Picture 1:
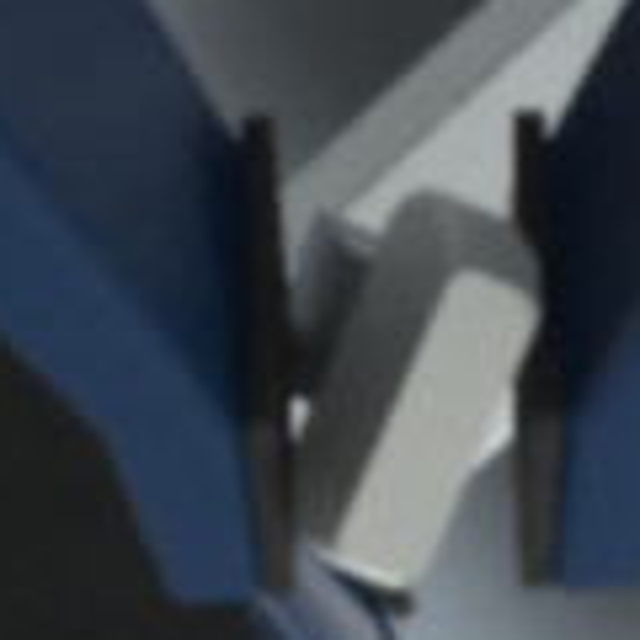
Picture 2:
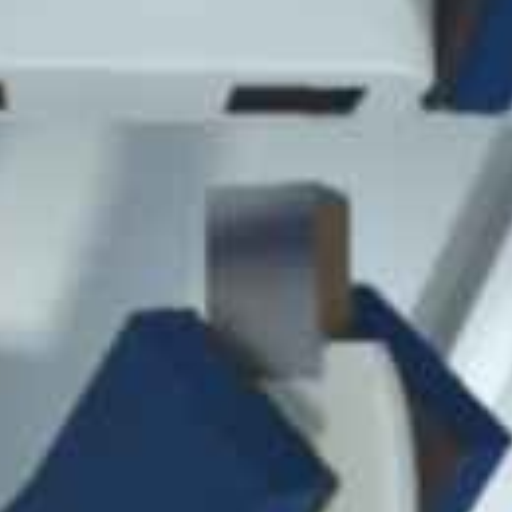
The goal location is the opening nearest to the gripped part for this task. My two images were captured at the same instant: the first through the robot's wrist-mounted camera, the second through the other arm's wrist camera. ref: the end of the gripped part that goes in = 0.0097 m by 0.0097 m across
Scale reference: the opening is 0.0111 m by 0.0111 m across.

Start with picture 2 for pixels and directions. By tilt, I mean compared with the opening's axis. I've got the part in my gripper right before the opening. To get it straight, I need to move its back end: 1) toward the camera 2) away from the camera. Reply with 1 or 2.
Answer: 1
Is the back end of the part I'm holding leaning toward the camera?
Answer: No.
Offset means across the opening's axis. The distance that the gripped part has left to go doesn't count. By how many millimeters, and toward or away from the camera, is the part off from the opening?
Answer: 5 mm away from the camera.
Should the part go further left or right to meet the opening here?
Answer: right
